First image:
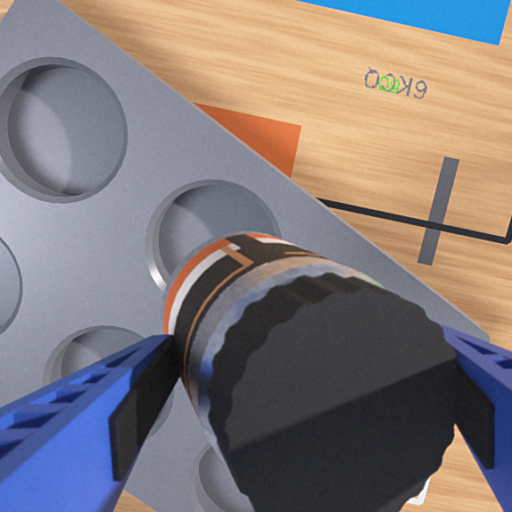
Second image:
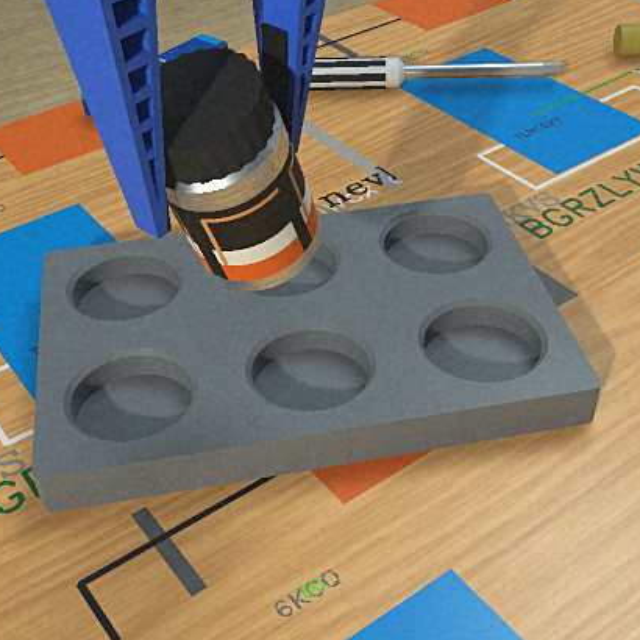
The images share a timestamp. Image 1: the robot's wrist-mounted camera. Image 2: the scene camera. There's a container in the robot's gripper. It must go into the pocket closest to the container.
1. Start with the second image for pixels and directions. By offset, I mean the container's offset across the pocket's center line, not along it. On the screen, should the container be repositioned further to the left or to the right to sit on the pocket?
It should be repositioned further to the right.
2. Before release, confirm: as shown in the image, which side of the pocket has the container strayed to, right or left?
Left
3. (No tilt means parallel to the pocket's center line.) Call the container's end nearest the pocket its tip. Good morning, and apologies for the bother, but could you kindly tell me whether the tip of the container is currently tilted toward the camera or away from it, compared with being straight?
Away
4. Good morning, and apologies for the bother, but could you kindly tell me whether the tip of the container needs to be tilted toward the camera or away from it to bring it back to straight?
Toward
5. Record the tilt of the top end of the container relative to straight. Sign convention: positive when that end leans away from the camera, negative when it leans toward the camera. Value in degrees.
-15°
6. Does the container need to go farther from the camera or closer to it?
Farther from the camera, by 6.8 mm.
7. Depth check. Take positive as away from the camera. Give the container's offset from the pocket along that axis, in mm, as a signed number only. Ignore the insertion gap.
-6.8
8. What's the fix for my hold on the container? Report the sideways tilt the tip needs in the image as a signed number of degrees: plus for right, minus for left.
-13°
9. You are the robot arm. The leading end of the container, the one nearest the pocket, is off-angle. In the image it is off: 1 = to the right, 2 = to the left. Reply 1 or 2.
1
